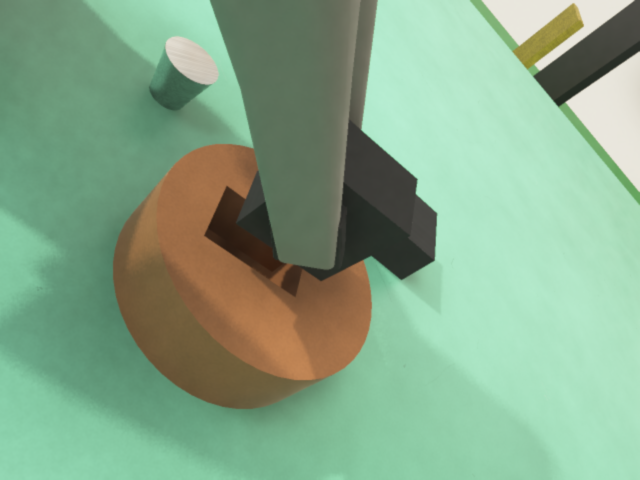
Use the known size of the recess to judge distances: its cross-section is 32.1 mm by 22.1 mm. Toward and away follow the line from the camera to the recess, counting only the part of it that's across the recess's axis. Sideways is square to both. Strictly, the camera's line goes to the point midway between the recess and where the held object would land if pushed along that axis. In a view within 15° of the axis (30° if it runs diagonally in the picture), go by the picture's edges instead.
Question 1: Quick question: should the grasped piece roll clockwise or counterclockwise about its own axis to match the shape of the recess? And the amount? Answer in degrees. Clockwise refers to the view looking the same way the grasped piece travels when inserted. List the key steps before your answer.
Across its leading end, its midline runs from (246, 196) to (327, 254)
Matched to the recess, that would run from (247, 194) to (327, 255)
So it's rolled about 2° counterclockwise
Answer: 2 degrees clockwise
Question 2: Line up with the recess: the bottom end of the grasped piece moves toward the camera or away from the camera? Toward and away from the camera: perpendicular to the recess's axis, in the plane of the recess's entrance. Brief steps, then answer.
Leading end at (288, 226), recess at (260, 240)
Gap along the axis ≈ 10.6 mm
Pushed straight in, it lands at (266, 244)
Its miss has a component of 2.6 px away from the camera
Scale that way ≈ 2.25 px/mm
Offset = 2.6 / 2.25 = 1.2 mm
Answer: Toward
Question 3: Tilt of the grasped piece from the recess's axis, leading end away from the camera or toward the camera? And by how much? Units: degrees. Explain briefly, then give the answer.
Leading end at (288, 226)
30 mm back along its center line: (362, 178)
If it were straight, that would be at (362, 167)
The difference has a component of 6.0 px toward the camera
At about 1.95 px/mm, that's 6.0 / 1.95 = 3.1 mm
Its back end leans asin(3.1 / 30) = 6° that way, so its leading end points away from the camera
Answer: 6 degrees away
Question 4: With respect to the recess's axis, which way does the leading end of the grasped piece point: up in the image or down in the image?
Up
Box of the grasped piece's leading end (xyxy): [235, 171, 334, 281]
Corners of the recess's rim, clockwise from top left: (226, 185), (308, 245), (295, 297), (203, 235)
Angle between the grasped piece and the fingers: 41 degrees
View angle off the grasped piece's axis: 46 degrees
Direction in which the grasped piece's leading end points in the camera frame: [-0.64, 0.38, 0.67]
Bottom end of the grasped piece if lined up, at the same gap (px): (282, 222)
